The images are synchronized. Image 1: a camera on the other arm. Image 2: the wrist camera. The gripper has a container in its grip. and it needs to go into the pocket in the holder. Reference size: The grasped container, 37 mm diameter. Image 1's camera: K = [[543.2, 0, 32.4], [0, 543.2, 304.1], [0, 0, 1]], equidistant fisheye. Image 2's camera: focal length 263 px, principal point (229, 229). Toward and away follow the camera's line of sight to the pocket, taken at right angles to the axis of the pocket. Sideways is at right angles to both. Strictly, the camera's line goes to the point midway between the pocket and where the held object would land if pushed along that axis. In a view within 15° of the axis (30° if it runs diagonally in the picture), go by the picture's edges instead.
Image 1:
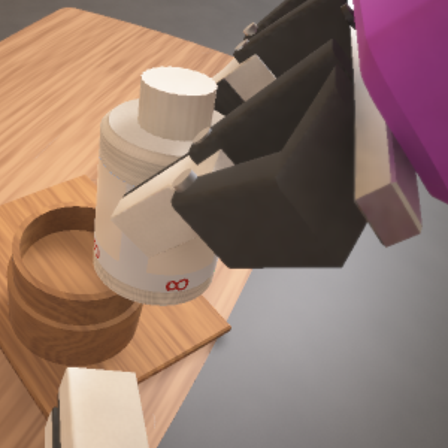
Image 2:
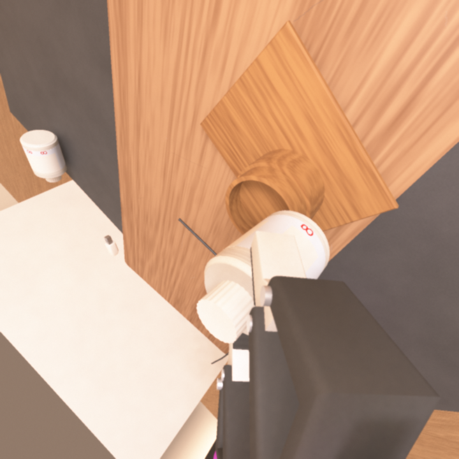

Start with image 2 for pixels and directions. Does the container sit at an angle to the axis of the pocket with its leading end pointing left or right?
right

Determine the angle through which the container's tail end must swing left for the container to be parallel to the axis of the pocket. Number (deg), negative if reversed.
-5

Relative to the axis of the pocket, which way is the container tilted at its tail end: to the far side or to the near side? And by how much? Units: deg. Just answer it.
near side, 4 degrees

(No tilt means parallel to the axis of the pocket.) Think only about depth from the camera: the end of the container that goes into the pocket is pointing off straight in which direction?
Away from the camera

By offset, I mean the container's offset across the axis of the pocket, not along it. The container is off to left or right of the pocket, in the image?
Right

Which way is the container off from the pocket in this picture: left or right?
right
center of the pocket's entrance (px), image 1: (80, 246)
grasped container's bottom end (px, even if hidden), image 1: (153, 266)
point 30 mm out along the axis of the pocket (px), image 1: (87, 173)
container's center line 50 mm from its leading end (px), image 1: (174, 116)
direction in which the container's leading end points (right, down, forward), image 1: [0.03, 0.70, 0.71]
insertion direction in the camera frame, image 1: [0.00, 0.61, 0.79]
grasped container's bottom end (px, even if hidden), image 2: (294, 243)
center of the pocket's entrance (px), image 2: (258, 213)
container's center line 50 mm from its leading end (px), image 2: (233, 304)
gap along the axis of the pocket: 4 mm
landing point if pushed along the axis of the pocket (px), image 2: (297, 239)
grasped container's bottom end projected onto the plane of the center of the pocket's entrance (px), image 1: (151, 275)
